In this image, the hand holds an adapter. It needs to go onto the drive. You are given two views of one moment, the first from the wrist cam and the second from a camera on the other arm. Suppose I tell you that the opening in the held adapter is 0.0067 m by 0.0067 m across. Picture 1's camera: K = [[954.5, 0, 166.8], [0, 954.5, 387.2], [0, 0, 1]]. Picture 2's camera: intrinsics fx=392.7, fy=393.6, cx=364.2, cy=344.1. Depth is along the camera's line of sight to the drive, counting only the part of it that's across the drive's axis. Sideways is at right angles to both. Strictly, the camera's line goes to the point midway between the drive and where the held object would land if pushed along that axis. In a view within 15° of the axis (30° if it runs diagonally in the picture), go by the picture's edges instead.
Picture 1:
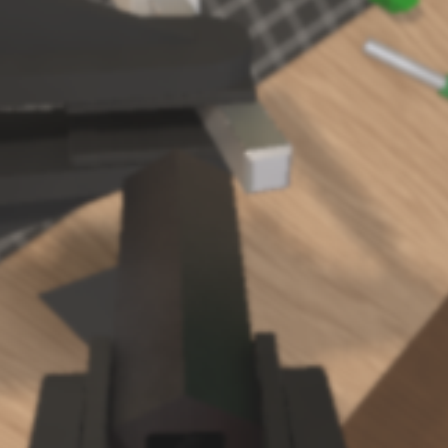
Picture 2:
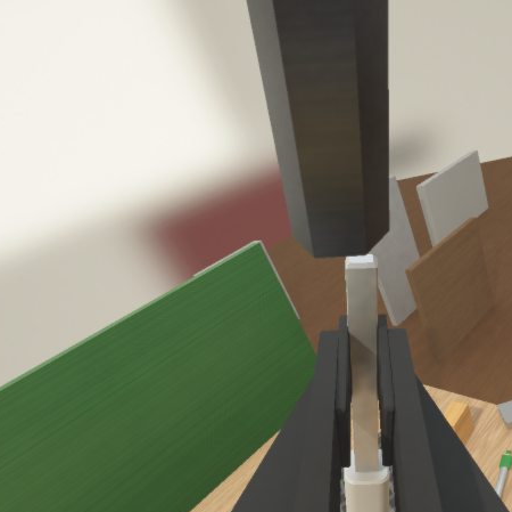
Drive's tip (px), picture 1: (269,173)
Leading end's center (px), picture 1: (178,204)
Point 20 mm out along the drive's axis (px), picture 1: (323,257)
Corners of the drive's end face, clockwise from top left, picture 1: (251,158), (290,152), (287,188), (250,193)
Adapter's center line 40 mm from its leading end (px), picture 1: (185,433)
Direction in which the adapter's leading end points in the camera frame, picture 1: [-0.01, -0.65, 0.76]
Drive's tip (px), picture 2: (361,258)
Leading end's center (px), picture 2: (341,235)
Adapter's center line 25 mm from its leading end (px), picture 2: (320,28)
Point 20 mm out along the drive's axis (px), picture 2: (358,145)
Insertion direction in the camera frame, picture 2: [0.02, 0.85, 0.52]
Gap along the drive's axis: 9 mm
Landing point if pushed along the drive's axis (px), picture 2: (343,288)
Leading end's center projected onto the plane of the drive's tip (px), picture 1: (161,168)

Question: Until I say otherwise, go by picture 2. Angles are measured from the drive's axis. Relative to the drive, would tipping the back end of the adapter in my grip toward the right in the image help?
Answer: Yes

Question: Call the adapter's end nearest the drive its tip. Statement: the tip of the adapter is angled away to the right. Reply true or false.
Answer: true

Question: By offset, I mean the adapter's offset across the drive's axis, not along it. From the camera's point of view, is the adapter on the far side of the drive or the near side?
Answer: The near side

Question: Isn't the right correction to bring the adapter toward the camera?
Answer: No

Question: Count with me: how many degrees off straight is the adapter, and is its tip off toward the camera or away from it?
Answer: 13 degrees, away from the camera.

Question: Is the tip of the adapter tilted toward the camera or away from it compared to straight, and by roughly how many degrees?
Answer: Away from the camera, 13°
